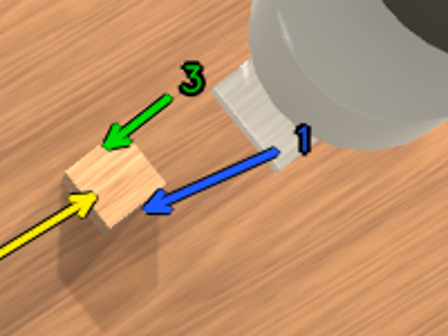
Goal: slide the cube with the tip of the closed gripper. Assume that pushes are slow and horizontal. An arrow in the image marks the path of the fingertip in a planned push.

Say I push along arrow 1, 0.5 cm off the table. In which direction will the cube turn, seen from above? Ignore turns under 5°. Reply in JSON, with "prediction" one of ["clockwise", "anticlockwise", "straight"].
{"prediction": "clockwise"}
